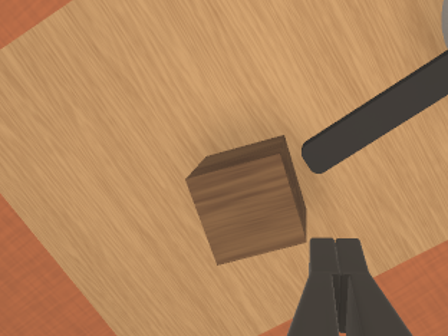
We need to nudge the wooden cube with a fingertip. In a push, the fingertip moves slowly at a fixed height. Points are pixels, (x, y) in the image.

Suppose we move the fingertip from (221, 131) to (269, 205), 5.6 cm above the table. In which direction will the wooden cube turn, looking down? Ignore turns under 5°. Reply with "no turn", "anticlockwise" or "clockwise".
clockwise
